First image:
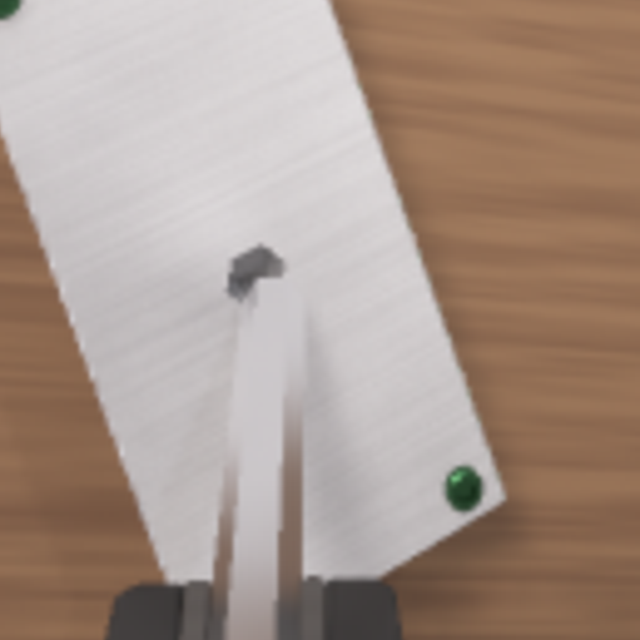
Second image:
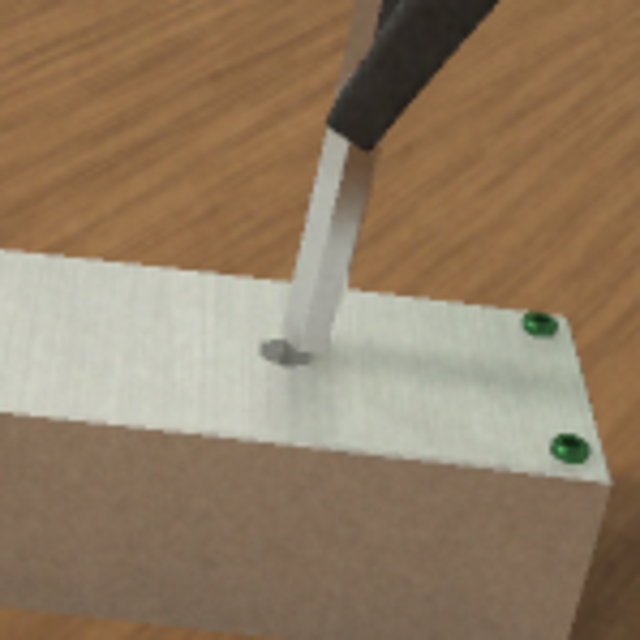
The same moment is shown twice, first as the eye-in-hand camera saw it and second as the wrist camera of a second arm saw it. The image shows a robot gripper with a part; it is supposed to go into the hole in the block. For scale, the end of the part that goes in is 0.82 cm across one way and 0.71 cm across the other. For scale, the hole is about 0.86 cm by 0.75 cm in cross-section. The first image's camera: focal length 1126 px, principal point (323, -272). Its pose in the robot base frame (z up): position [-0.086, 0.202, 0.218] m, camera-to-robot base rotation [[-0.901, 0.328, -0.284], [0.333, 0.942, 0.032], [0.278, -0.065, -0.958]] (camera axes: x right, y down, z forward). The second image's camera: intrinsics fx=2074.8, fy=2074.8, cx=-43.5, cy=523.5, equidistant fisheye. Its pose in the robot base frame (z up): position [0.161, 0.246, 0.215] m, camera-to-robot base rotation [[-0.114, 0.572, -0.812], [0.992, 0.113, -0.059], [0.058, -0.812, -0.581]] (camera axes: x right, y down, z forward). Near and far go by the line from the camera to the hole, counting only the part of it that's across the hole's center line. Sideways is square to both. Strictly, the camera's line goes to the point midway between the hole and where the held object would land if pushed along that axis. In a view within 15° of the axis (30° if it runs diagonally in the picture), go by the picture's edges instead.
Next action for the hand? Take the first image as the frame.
Tilt the part's back end 17 degrees to the right, pivoting on its tip. Twist it 18 degrees anticlockwise, as seen from its back end. Shift the part 0.0029 m toward the viewer. Then slide it straight in.
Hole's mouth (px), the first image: (256, 276)
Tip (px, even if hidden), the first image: (273, 301)
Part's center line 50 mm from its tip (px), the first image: (254, 624)
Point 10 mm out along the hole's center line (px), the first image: (273, 309)
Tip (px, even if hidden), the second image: (307, 336)
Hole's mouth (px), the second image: (285, 352)
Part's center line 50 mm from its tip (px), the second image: (371, 68)
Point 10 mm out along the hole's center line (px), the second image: (295, 291)
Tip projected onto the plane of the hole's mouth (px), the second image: (304, 351)
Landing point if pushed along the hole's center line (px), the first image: (268, 293)
